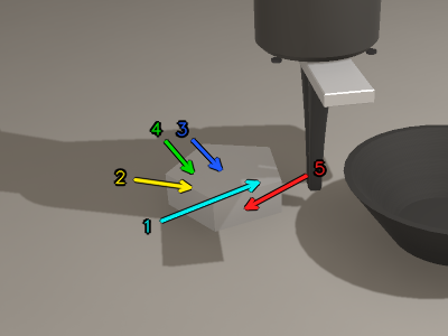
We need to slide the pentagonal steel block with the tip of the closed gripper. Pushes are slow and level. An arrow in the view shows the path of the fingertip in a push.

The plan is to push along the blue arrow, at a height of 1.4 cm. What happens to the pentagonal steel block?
It slides along with almost no turn.
